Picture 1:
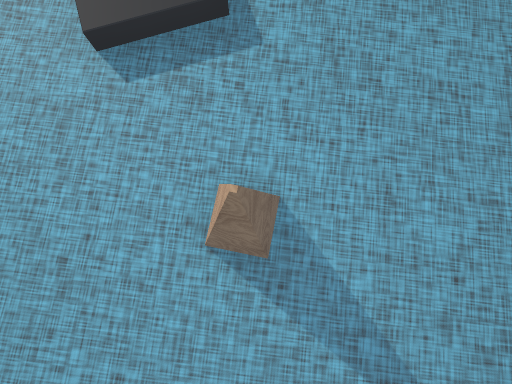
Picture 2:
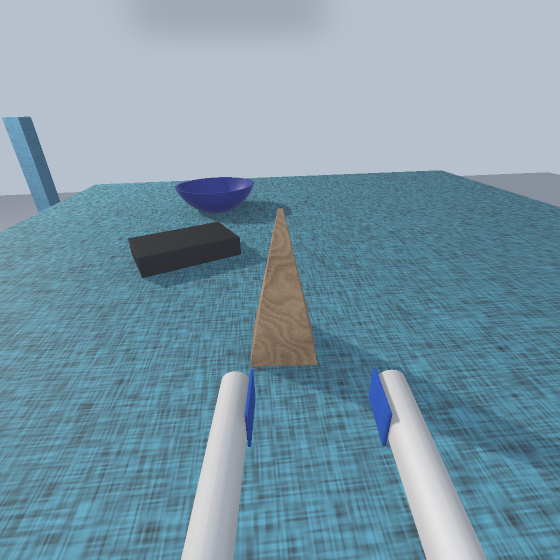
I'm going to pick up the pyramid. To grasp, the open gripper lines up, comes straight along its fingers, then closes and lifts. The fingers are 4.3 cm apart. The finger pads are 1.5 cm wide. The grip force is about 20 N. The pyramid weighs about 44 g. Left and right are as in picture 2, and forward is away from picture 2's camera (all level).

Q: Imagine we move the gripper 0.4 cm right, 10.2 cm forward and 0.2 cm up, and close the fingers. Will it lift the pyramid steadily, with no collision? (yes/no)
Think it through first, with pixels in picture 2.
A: Open fingertips: [271, 262] and [337, 261]
Their height above the table: 6.3 cm
Way in: a finger hits the pyramid at [270, 284].
Answer: no

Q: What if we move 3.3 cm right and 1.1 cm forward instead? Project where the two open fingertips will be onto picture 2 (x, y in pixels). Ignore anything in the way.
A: [339, 361] and [447, 360]

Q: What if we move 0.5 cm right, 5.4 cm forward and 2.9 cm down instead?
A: [272, 348] and [349, 347]

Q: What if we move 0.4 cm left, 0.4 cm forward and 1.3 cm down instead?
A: [246, 400] and [354, 399]
